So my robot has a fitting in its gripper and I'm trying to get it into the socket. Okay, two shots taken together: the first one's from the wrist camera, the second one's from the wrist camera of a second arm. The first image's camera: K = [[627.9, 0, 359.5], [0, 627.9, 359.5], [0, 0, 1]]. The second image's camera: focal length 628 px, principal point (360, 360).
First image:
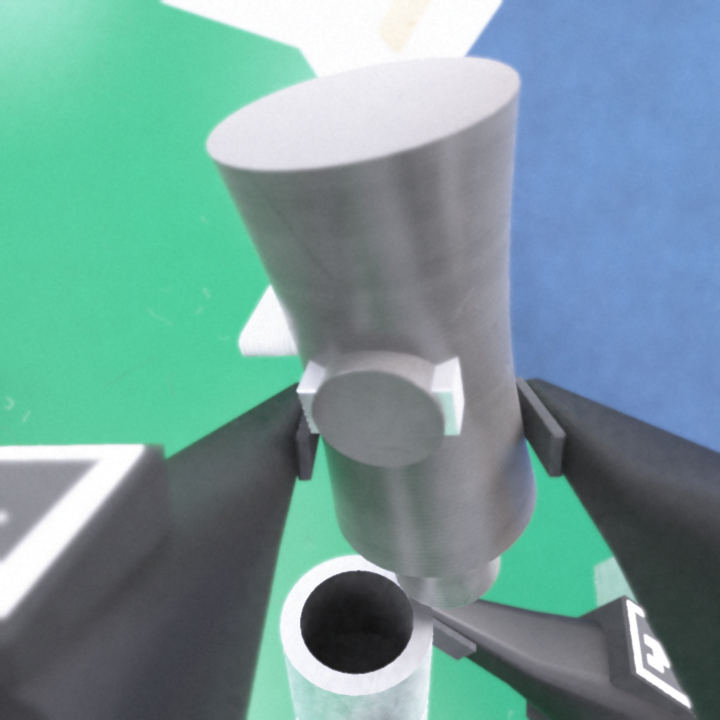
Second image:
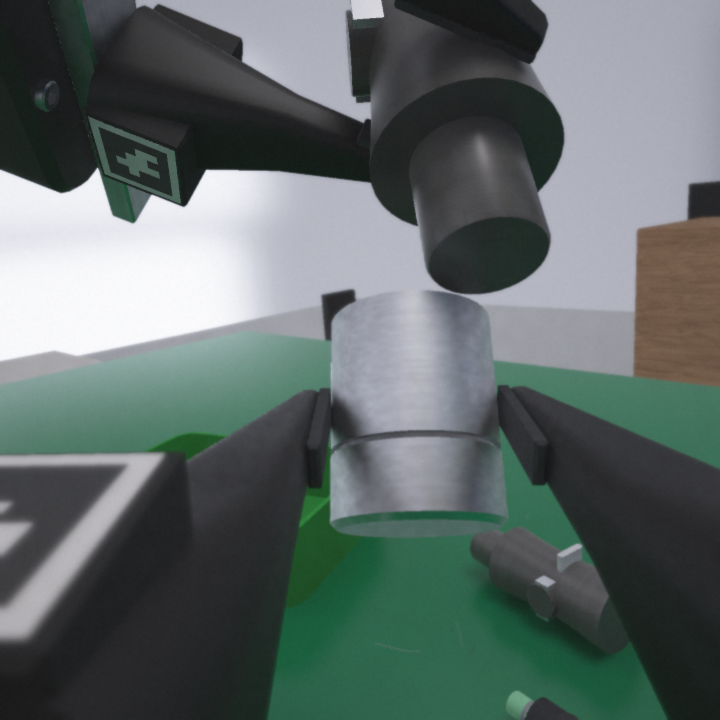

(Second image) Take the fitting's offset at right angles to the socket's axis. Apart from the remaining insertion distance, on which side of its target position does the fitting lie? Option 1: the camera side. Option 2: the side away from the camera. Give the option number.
1
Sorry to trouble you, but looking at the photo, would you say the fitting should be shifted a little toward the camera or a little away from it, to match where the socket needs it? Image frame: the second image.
away
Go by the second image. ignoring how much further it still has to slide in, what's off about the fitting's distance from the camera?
it's too close
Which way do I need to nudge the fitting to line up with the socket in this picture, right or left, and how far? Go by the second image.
Left, 11.0 mm
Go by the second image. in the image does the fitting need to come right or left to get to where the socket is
left
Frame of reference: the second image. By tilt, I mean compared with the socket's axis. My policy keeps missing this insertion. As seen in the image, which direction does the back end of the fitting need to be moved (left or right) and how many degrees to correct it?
Right, 6 degrees
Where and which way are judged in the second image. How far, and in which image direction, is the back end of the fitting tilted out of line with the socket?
6° to the left
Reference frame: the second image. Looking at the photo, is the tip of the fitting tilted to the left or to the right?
To the right.
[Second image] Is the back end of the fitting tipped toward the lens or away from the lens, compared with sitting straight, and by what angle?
Away from the lens, 8°
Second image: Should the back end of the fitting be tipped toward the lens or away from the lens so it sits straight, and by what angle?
Toward the lens, 8°
